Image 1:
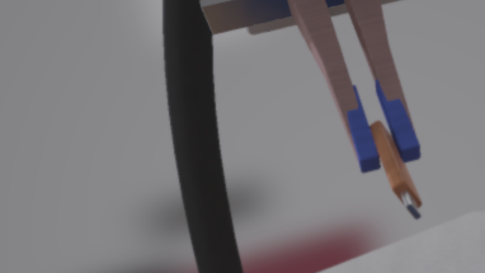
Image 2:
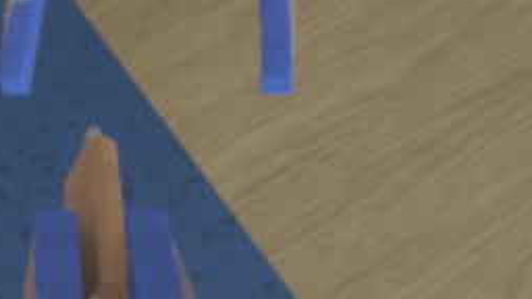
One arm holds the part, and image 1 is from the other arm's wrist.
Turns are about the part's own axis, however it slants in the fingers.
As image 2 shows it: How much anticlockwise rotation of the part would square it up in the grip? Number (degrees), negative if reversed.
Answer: 23

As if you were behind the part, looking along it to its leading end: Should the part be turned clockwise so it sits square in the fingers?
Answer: No

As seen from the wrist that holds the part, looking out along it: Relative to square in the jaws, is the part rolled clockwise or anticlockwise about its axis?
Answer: Clockwise

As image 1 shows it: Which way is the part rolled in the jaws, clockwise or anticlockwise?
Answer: Anticlockwise

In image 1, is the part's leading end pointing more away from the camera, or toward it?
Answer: Toward
